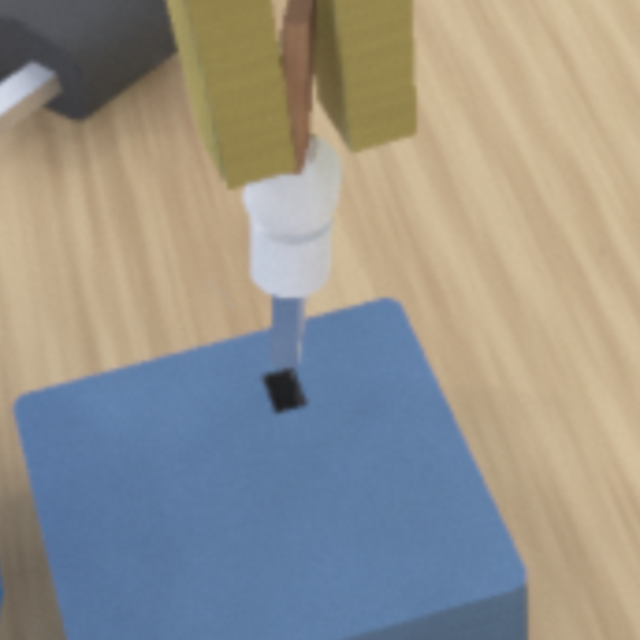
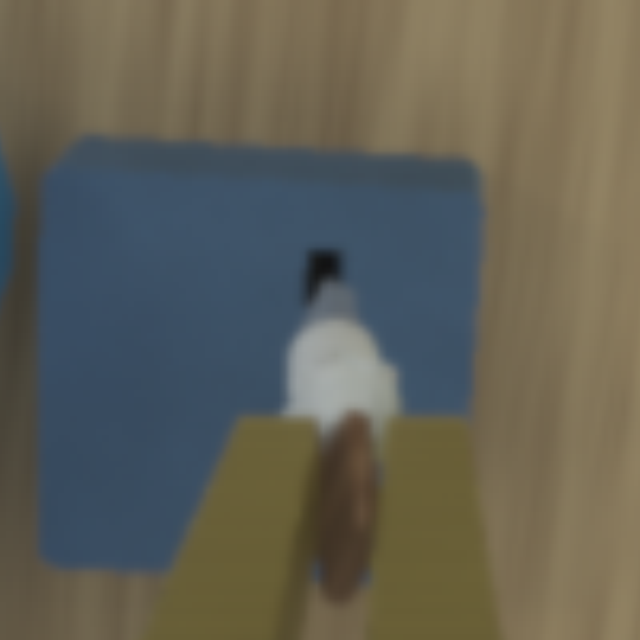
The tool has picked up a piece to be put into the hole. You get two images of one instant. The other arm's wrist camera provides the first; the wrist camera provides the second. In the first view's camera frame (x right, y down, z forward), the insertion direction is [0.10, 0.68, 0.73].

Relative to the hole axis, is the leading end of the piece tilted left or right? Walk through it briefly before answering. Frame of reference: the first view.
Leading end at (287, 349)
50 mm back along its center line: (298, 58)
If it were straight, that would be at (241, 48)
The difference has a component of 54.2 px right
At about 8.53 px/mm, that's 54.2 / 8.53 = 6.4 mm
Its tail end leans asin(6.4 / 50) = 7° that way, so its leading end points left
=> Left
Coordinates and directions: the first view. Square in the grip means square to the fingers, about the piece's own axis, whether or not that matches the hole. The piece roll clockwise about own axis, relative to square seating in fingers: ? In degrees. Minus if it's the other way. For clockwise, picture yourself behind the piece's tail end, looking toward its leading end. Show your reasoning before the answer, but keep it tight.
Across its leading end, its midline runs from (273, 348) to (301, 351)
Square in the fingers, that would run from (274, 352) to (300, 346)
So it's rolled about 27° clockwise
=> 27
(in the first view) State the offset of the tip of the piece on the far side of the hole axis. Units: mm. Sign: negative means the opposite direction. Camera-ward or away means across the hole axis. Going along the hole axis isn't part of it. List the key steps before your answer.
The first view: leading end at (287, 349), hole at (284, 390)
The second view: leading end at (327, 306), hole at (323, 278)
Let g be the gap along the axis, d the offset away from the first view's camera, and s the offset to the right in the first view
s ≈ 1.2 mm
In the first view it looks 5.4 mm out along the axis: 0.7 g + 0.71 d = 5.4
In the second view it looks 3.4 mm out along the axis: 0.33 g - 0.94 d - 0.01 s = 3.4
Solving: g = 8.4 mm, d = -0.7 mm
=> -0.7
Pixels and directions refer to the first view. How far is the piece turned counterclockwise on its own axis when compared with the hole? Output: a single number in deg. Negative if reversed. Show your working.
Across its leading end, its midline runs from (273, 348) to (301, 351)
Matched to the hole, that would run from (273, 352) to (300, 347)
So it's rolled about 24° clockwise
=> -24
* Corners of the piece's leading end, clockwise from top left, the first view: (277, 329), (304, 332), (297, 370), (269, 367)
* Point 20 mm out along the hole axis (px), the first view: (268, 286)
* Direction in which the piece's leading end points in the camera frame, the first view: [-0.04, 0.65, 0.76]
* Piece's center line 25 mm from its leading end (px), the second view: (336, 399)
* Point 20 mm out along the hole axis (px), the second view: (311, 332)
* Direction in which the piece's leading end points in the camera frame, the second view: [-0.11, -0.31, 0.94]
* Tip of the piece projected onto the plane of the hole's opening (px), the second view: (331, 285)
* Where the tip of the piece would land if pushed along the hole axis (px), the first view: (293, 392)
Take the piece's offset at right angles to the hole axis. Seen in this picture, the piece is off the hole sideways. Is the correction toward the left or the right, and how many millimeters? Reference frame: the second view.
Toward the left, 1.2 mm
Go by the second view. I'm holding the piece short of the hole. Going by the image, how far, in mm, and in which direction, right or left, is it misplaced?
1.2 mm, right
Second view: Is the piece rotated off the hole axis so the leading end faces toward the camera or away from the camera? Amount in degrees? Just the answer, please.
3° toward
